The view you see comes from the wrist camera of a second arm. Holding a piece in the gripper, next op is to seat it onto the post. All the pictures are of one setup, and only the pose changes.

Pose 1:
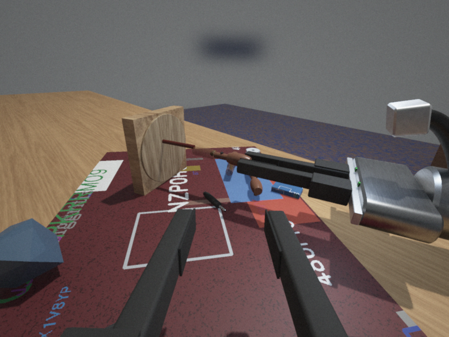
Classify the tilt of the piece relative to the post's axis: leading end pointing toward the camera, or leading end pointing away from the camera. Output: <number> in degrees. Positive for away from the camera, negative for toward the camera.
2
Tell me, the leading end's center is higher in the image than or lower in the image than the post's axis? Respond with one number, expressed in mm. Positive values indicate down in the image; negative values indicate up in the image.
4.2
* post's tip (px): x=194, y=147
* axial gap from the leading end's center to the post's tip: 0.3 mm

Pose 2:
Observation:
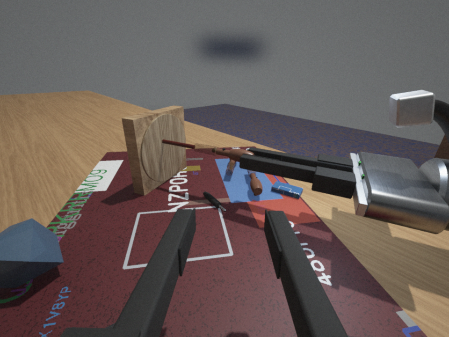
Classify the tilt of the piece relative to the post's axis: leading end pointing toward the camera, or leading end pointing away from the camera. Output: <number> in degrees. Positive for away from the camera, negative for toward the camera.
0
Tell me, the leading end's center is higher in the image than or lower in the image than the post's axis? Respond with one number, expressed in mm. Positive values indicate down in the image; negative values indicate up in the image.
0.0
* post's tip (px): x=194, y=147
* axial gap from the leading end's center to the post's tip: 2.3 mm

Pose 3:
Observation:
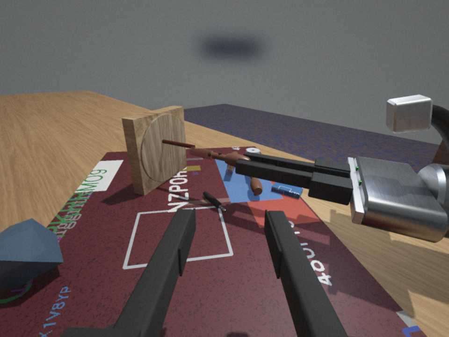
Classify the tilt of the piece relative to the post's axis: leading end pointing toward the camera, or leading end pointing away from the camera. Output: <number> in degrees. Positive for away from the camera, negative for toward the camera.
0
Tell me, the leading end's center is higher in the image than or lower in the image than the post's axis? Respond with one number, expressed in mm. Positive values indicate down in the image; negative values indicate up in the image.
5.4
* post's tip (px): x=194, y=147
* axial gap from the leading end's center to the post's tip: 0.2 mm

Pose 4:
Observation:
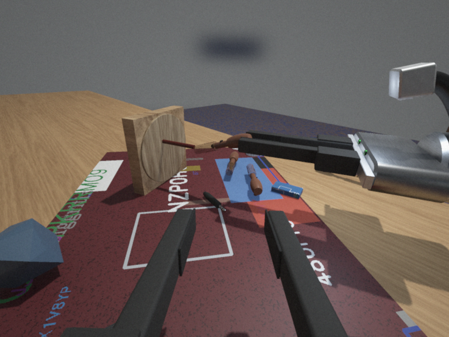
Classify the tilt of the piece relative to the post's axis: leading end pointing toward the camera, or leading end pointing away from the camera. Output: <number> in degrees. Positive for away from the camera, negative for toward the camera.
10
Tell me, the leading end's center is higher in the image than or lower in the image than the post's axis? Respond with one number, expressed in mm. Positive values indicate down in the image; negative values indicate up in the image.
2.9
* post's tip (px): x=194, y=147
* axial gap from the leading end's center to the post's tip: 3.2 mm

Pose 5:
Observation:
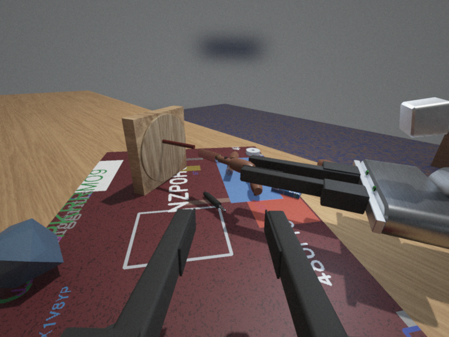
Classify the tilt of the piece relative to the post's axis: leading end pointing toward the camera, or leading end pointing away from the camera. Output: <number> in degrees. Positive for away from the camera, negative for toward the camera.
13
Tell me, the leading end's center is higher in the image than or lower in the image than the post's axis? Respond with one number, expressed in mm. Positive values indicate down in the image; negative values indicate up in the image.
5.9
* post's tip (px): x=194, y=147
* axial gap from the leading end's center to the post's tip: 12.3 mm

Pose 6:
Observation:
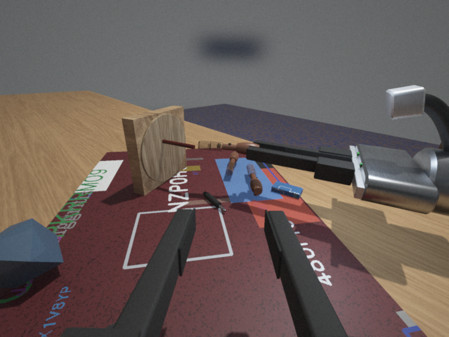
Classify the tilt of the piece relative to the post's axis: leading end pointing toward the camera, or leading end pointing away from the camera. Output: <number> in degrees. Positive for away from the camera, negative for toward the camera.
-17
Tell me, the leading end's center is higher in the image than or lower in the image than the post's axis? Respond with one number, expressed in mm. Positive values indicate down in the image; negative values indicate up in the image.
-3.8
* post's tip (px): x=194, y=147
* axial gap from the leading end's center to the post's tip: 5.3 mm
